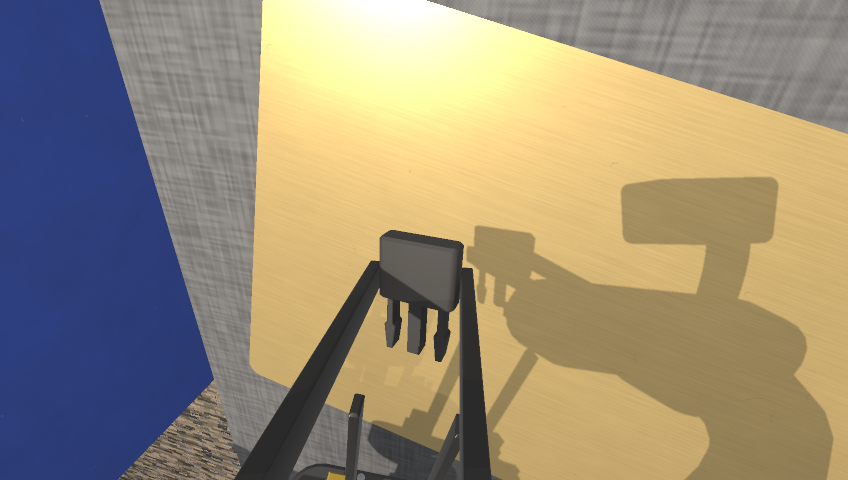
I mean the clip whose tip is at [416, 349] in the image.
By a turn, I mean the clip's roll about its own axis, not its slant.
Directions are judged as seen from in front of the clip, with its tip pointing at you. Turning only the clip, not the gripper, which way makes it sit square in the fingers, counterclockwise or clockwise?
clockwise

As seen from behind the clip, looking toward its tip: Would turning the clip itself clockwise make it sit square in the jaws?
no

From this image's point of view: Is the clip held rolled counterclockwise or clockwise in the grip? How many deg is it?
clockwise, 16°

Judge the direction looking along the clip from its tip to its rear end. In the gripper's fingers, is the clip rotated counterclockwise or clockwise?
counterclockwise
